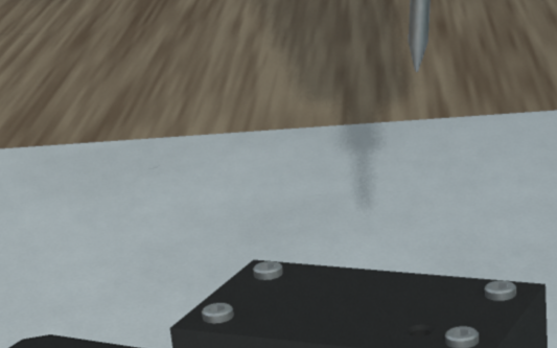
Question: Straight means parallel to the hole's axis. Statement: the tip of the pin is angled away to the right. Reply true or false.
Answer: false

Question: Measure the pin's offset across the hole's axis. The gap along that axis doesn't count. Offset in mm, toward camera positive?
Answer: -1.2 mm

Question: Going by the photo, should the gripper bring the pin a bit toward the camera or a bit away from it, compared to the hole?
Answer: A bit toward the camera, 1.2 mm.

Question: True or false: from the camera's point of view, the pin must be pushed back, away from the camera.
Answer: False

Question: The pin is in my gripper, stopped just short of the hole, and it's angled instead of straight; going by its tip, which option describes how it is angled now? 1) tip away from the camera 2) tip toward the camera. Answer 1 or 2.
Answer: 2

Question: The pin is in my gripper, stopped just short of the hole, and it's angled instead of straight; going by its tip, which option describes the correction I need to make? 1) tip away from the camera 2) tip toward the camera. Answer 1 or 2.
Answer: 1

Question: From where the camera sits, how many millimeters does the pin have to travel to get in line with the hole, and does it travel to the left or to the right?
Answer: 1.9 mm, to the left
